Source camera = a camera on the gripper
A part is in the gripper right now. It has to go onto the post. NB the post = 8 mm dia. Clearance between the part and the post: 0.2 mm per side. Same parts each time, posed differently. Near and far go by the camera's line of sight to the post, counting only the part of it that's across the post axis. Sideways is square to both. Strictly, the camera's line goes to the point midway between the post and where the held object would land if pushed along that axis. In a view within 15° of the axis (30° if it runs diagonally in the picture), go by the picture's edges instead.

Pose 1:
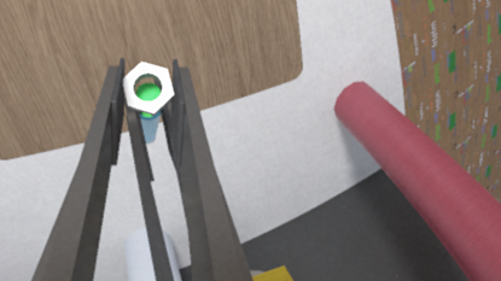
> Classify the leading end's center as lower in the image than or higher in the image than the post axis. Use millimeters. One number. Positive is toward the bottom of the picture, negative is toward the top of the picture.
-0.2
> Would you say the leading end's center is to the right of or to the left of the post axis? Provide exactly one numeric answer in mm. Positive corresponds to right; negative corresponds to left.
0.0

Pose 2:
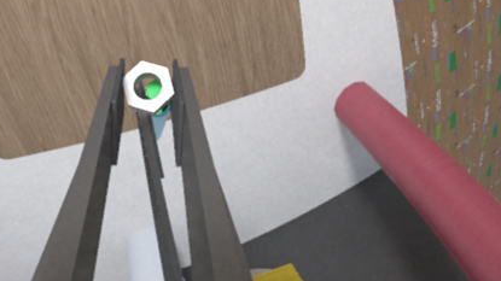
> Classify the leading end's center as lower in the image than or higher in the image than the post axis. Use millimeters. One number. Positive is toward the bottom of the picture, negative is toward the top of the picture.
0.8
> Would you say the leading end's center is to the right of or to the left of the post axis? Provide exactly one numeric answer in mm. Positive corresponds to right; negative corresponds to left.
-3.2

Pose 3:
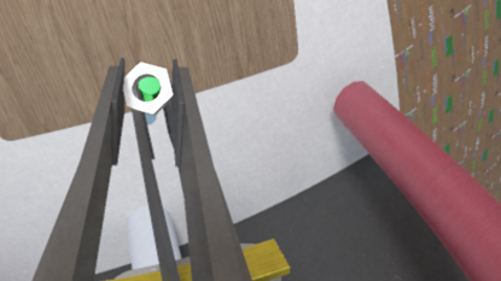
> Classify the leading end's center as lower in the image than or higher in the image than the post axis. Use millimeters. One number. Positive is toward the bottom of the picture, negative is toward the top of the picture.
6.0
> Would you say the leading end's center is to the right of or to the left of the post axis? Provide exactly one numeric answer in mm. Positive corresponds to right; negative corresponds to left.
-0.3

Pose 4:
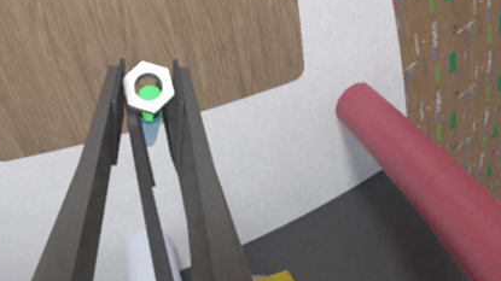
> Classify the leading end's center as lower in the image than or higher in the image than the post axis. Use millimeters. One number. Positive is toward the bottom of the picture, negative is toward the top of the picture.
-1.9
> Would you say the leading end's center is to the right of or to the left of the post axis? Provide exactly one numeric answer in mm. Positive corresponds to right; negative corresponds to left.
-0.5

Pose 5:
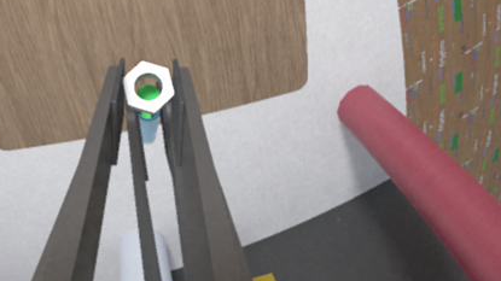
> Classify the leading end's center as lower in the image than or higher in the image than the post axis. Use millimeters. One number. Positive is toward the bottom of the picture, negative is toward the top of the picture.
0.0
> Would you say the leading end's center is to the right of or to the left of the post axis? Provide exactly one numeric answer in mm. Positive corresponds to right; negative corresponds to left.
-0.1

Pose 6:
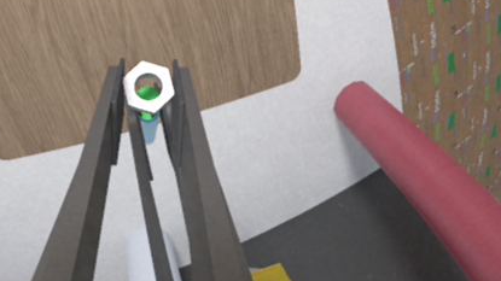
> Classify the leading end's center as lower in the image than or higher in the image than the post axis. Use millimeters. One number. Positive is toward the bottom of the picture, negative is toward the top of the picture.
0.0
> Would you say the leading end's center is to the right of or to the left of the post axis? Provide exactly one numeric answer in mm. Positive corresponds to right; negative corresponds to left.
0.0

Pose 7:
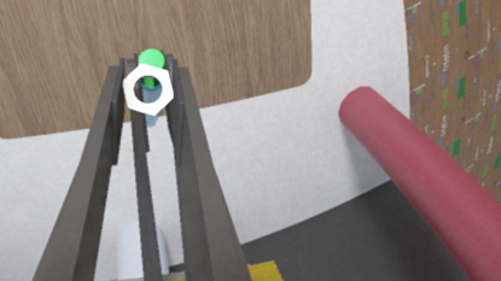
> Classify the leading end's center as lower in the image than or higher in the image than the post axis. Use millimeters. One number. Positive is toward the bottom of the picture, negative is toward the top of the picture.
9.6
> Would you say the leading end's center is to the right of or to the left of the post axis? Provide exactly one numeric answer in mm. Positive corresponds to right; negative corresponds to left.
-1.2

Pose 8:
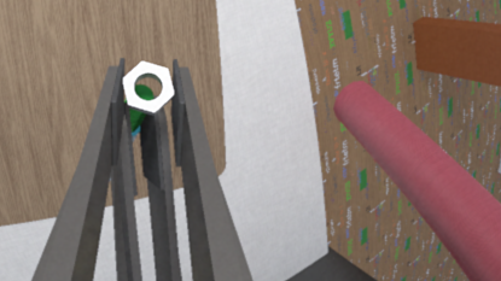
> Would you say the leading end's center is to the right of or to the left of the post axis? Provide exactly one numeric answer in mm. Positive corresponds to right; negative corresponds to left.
1.2
